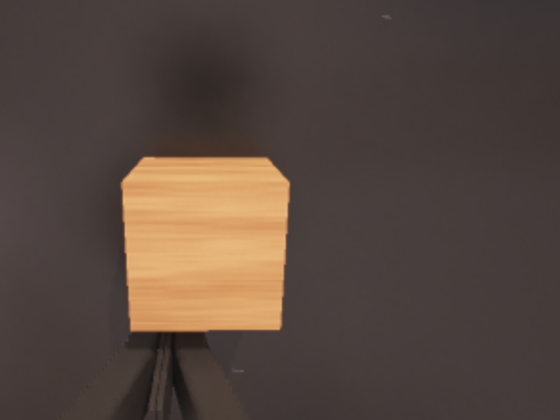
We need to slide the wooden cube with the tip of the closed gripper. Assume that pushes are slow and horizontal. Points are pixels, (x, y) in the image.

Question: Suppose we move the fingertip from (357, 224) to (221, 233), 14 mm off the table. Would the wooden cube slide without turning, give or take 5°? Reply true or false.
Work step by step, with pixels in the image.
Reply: In the image, it goes mostly left.
The center of mass is at (205, 235).
The push's line passes through the center of mass.
Pushing left, through the center of mass, slides it with almost no turn.
Answer: true
